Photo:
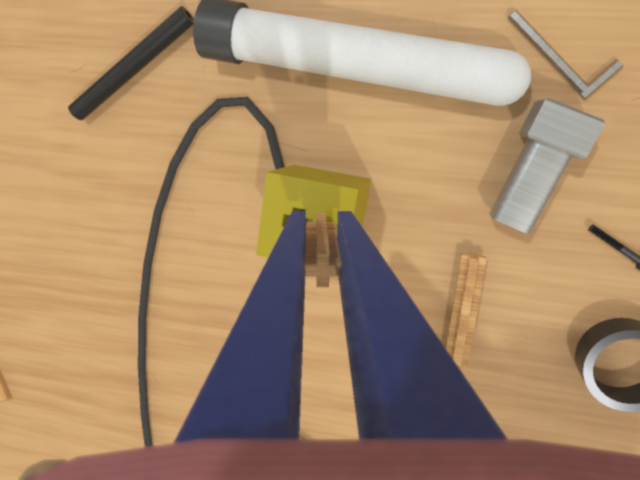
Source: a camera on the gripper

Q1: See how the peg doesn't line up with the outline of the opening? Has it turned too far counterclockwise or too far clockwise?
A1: counterclockwise

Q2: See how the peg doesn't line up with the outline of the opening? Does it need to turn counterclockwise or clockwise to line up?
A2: clockwise

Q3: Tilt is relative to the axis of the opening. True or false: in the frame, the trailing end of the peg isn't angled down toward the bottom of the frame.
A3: False

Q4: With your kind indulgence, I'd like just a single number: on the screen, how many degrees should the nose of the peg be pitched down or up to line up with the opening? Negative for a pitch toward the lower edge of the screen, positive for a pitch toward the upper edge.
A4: -3°

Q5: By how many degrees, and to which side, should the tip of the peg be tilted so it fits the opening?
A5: 13° to the right

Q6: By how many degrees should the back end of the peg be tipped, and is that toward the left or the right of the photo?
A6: 13°, toward the left.

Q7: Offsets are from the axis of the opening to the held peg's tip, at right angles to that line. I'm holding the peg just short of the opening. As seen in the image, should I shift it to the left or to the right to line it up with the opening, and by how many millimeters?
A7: To the left, 9 mm
